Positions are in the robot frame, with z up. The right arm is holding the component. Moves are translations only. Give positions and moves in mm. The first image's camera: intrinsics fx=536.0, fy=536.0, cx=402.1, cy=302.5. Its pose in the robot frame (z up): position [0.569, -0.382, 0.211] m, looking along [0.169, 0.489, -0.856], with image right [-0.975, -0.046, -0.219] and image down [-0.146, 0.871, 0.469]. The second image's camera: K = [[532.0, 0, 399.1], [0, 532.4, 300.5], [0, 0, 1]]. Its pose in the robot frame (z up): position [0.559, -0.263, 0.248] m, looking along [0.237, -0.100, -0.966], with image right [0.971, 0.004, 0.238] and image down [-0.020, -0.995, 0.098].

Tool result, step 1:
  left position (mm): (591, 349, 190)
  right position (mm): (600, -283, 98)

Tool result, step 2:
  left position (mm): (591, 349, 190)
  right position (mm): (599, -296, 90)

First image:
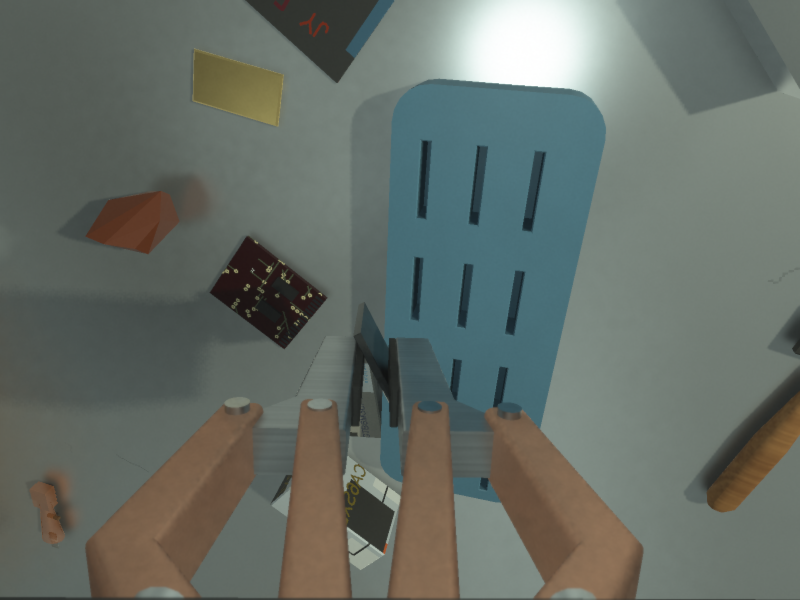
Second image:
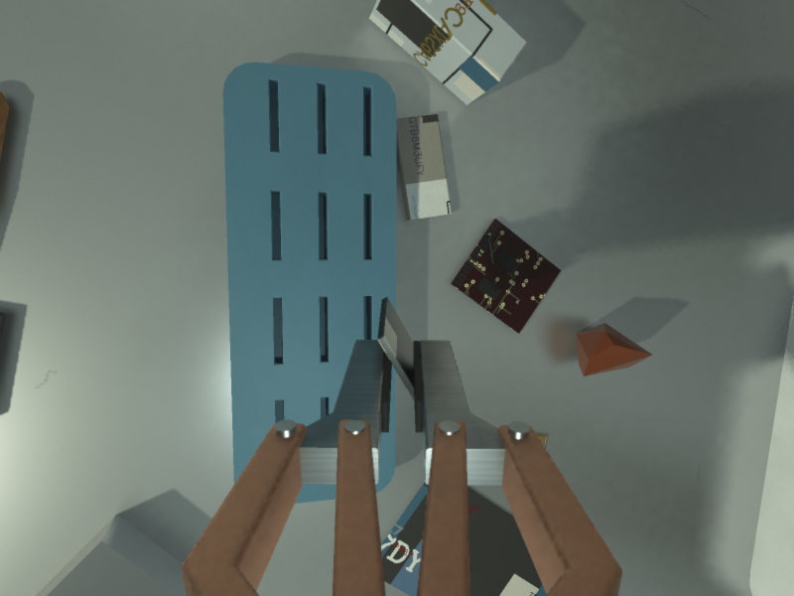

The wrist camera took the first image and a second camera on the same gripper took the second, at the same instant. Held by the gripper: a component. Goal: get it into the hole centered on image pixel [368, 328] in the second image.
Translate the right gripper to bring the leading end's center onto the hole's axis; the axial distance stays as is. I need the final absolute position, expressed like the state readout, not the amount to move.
(593, -300, 90)
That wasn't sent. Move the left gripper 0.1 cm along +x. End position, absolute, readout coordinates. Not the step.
(592, 349, 190)
